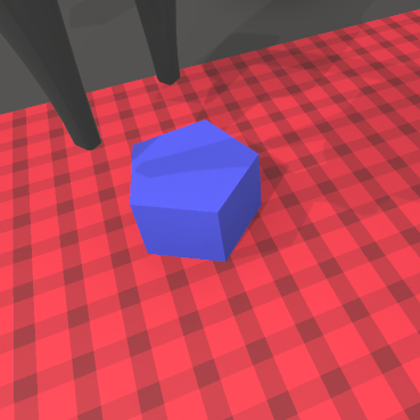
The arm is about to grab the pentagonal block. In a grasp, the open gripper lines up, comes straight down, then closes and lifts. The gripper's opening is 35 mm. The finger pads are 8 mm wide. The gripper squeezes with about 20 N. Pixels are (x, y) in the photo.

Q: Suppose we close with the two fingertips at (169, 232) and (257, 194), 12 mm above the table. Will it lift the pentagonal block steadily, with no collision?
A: No
